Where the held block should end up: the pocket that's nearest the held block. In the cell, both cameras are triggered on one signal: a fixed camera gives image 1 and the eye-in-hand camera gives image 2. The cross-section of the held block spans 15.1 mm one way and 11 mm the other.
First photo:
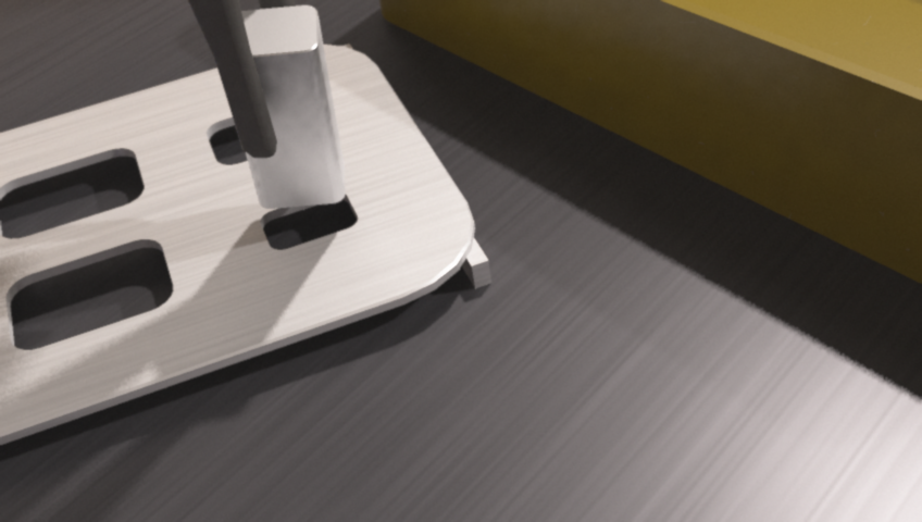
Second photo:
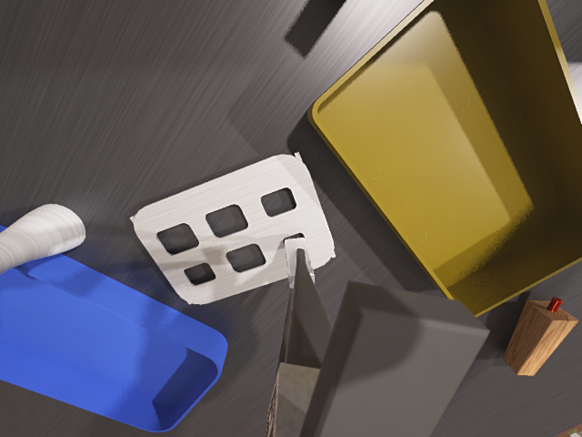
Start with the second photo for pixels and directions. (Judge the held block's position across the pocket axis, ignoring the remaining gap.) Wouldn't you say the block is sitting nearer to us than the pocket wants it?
Yes
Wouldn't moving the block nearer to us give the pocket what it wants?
No
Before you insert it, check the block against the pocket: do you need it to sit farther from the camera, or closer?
Farther
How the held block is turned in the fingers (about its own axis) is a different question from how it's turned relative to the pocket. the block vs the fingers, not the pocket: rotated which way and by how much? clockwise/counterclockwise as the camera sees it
counterclockwise, 16°
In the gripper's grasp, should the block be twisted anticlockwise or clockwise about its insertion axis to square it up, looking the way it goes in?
Clockwise
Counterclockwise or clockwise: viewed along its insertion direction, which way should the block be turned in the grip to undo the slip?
It should be turned clockwise in the grip.
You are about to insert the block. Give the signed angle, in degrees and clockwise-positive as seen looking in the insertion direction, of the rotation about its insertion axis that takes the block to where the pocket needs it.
-17°
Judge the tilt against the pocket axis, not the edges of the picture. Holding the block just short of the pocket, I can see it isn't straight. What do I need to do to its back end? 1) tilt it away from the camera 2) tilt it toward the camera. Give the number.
2
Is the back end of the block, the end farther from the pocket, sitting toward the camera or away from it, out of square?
Away from it
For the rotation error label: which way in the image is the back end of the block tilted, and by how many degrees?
Right, 4°
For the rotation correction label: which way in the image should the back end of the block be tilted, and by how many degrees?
Left, 4°
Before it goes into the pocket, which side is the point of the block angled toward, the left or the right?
It's angled toward the left.
